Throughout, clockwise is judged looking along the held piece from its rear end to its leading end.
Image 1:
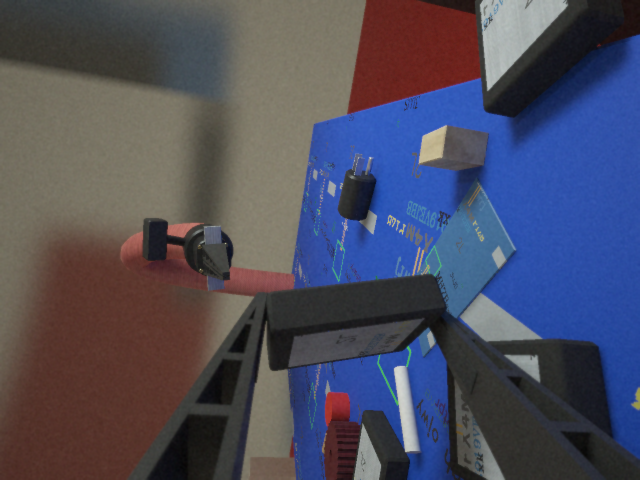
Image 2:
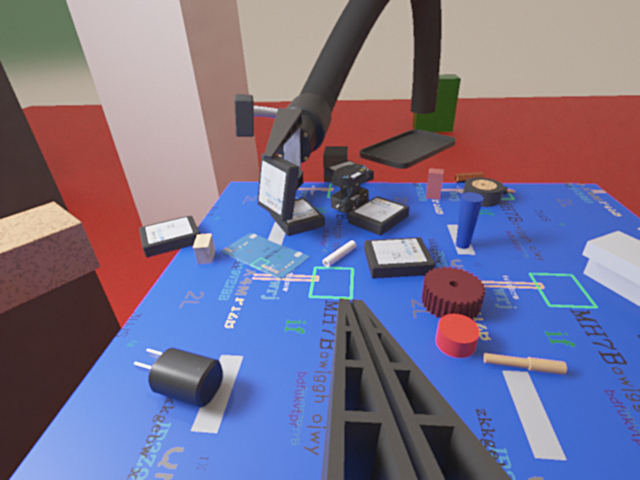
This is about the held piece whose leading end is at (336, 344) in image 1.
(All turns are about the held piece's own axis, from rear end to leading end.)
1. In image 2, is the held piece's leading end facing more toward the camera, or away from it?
Toward
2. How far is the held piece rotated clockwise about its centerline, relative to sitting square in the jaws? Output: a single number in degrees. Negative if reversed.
-12
